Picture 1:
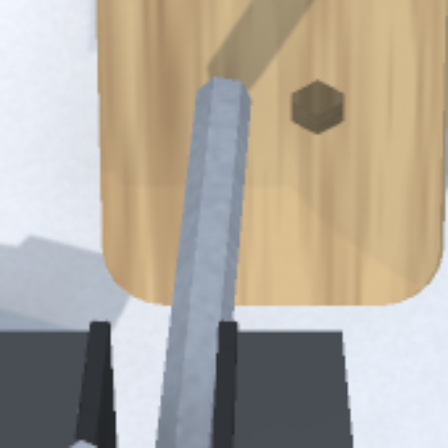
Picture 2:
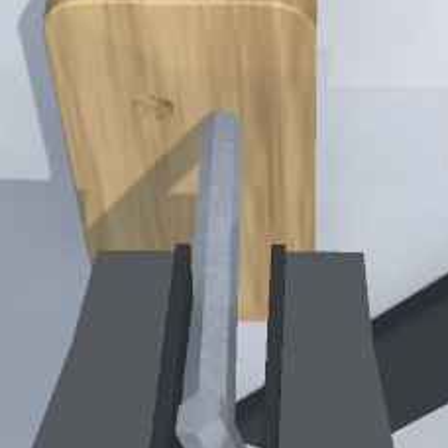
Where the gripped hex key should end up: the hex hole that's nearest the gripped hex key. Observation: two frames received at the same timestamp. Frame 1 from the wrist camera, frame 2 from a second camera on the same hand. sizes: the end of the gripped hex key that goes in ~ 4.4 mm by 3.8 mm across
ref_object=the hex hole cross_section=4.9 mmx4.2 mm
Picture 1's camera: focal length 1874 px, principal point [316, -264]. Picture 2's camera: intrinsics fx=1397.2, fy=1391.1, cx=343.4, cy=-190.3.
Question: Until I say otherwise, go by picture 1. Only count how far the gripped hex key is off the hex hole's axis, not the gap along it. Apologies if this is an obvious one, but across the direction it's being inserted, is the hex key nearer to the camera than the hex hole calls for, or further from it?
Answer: nearer

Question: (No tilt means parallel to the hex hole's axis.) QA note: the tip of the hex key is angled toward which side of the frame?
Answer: Right

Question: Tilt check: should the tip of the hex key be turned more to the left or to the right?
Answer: left

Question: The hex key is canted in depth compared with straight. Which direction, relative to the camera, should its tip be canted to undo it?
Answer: Away from the camera

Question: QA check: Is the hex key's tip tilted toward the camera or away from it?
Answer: The tip is tilted 21° toward the camera.

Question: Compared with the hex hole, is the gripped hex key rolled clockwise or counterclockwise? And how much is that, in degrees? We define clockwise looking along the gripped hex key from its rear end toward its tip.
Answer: Counterclockwise, 19°

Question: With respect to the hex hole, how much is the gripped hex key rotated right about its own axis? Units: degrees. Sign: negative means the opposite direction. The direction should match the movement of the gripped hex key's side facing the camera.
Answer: -19
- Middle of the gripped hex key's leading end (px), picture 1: [224, 93]
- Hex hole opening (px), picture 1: [317, 107]
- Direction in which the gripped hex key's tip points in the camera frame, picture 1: [0.03, -0.59, 0.81]
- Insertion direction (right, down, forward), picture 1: [-0.01, -0.26, 0.97]
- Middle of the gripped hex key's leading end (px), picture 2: [222, 125]
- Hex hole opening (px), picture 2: [153, 108]
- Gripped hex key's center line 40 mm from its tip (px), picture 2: [208, 405]
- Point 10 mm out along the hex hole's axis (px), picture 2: [144, 188]
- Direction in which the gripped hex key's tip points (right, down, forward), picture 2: [-0.05, -0.37, 0.93]
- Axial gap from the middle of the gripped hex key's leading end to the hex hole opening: 0.0010 m
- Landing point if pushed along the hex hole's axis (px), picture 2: [222, 117]
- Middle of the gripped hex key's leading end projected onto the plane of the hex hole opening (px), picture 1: [224, 87]

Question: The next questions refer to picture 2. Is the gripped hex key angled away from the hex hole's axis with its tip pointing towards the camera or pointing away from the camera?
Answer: Away

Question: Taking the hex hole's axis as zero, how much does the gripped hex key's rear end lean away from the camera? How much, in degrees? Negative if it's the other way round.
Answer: -21
